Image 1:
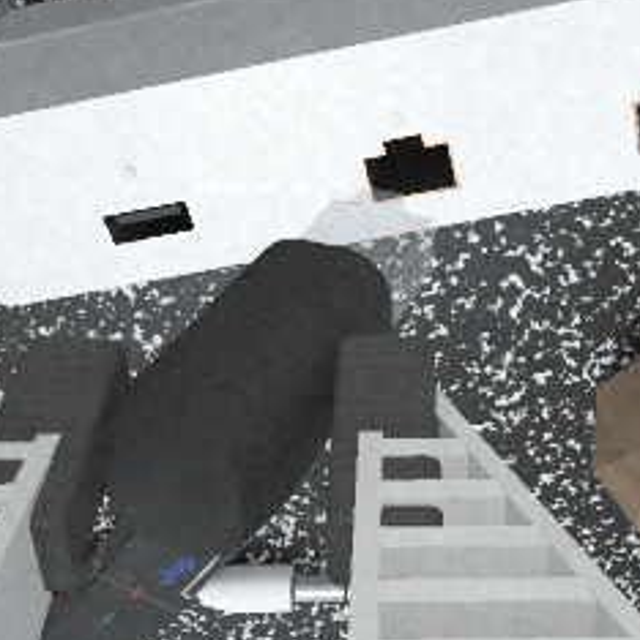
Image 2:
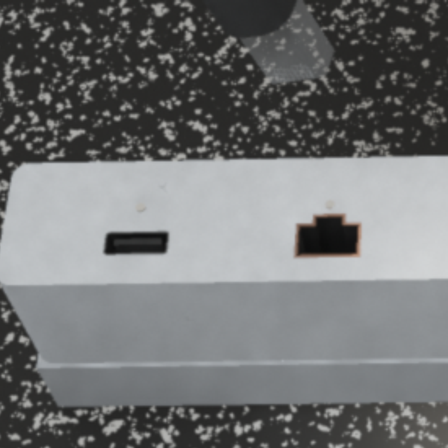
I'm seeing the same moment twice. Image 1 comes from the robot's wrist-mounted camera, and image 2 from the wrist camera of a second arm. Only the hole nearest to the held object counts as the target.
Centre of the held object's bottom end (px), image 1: (384, 234)
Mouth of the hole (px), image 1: (410, 172)
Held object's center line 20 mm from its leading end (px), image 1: (304, 329)
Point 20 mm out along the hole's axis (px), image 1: (411, 246)
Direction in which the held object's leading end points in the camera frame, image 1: [0.35, -0.46, 0.82]
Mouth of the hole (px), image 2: (328, 240)
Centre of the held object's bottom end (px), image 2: (303, 68)
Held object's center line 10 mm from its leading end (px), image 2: (277, 29)
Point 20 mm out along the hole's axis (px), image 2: (315, 180)
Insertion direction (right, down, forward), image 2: [0.03, 0.46, 0.89]
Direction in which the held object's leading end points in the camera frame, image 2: [0.38, 0.52, 0.77]
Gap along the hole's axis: 37.3 mm
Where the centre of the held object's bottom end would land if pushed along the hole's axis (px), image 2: (328, 188)
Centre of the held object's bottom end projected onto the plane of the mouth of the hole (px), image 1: (386, 93)

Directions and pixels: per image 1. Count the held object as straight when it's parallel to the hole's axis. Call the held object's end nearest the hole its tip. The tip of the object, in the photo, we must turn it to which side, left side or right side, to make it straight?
left

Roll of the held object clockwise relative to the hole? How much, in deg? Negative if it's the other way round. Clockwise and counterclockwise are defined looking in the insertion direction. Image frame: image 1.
12

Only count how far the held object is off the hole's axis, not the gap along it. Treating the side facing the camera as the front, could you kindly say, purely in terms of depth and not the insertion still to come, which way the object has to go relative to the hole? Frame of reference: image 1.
Toward the back

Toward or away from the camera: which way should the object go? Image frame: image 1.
Away from the camera

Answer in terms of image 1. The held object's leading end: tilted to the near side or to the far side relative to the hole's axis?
Far side

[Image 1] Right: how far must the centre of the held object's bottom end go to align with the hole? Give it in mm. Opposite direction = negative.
3.2

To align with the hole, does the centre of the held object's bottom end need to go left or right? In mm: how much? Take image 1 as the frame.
3.2 mm right
